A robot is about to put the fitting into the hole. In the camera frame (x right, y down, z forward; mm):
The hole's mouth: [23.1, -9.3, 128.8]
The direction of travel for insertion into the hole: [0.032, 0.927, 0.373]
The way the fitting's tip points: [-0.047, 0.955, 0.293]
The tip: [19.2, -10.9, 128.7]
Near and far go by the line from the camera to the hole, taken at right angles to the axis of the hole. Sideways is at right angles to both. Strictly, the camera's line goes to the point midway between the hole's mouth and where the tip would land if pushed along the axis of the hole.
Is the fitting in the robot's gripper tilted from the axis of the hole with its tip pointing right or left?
left
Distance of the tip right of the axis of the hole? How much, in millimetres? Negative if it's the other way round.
-3.9
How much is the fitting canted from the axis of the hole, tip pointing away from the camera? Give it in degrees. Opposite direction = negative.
-5.5
